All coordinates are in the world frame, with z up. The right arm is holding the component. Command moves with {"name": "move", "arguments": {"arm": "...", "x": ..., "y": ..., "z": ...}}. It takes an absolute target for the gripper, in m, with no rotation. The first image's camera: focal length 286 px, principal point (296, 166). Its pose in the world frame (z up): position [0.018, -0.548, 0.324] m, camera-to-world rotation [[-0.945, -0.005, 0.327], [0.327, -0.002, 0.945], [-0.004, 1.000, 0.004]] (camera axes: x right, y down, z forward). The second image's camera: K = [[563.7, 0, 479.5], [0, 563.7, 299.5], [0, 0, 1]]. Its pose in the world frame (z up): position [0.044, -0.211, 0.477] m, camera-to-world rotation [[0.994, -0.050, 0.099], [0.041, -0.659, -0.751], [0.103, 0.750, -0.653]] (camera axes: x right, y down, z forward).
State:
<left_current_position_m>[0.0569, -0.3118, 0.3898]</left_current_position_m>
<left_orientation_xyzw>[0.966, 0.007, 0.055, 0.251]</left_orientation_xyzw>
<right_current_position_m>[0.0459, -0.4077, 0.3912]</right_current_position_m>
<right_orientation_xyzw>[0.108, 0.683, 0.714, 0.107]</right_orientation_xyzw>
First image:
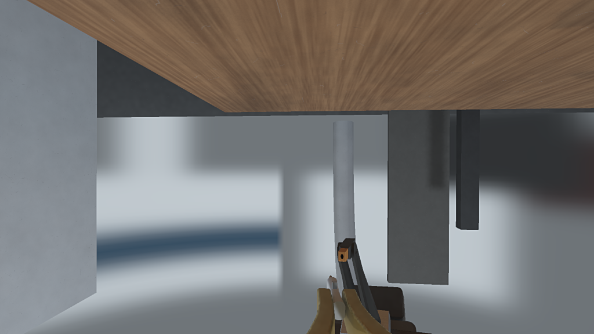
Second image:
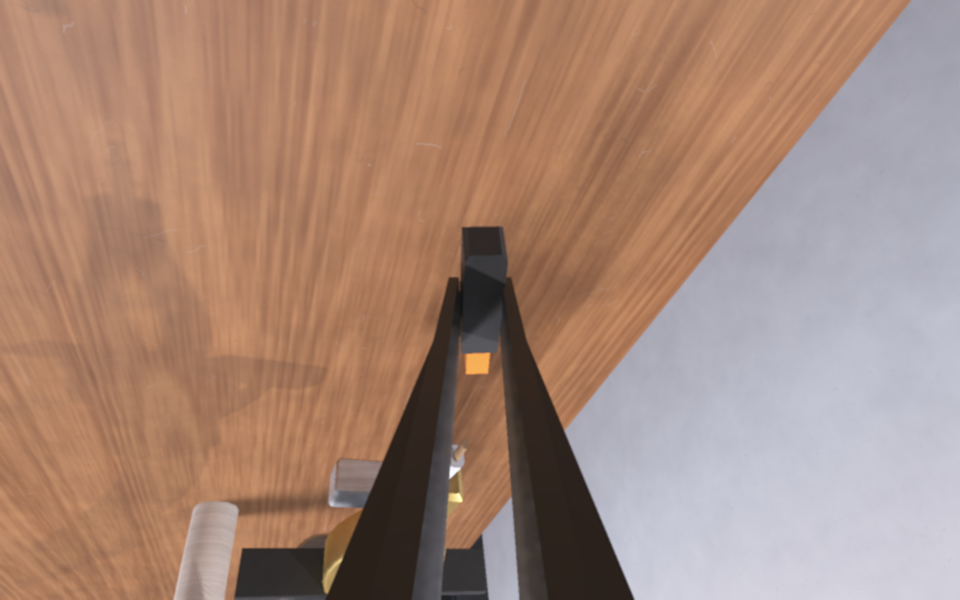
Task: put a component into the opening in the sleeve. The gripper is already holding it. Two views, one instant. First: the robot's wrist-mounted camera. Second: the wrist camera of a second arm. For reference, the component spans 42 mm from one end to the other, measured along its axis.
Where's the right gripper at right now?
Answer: [0.0459, -0.4077, 0.3912]

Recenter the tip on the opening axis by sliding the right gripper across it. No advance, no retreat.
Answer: {"name": "move", "arguments": {"arm": "right", "x": 0.0475, "y": -0.4077, "z": 0.3907}}

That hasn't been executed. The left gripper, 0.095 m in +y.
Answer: {"name": "move", "arguments": {"arm": "left", "x": 0.0569, "y": -0.2168, "z": 0.3898}}
